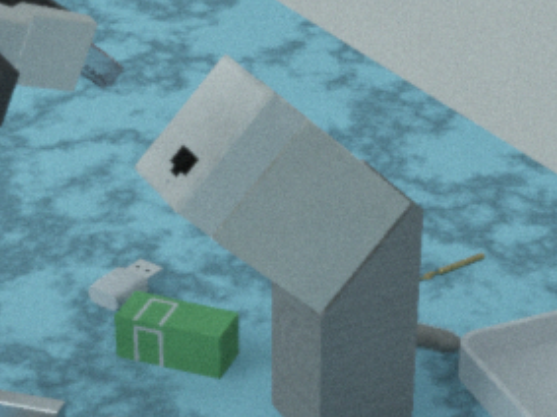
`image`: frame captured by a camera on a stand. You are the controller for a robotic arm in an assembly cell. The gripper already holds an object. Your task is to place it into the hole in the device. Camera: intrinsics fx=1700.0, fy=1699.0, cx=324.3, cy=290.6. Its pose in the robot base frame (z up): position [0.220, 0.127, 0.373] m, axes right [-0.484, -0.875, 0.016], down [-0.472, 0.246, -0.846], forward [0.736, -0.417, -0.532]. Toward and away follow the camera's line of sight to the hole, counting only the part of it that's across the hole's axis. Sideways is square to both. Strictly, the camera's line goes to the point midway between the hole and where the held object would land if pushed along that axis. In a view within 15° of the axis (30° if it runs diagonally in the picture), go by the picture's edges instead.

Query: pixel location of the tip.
x=112, y=72
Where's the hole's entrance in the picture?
x=184, y=160
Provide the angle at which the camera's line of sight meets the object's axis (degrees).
67
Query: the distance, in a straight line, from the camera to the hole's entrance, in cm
53.7 cm
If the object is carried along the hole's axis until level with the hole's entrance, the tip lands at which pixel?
x=199, y=136
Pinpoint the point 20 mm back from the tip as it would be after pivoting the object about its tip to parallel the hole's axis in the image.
x=65, y=37
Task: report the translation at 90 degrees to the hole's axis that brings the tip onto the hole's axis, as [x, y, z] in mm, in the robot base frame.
[-1.6, 6.1, -6.1]
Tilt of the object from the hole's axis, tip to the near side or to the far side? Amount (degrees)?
10° to the near side
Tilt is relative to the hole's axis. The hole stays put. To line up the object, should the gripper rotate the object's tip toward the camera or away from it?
Rotate the tip 10° away from the camera.
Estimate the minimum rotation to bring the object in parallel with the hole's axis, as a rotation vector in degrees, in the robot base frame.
[3, -7, 7]
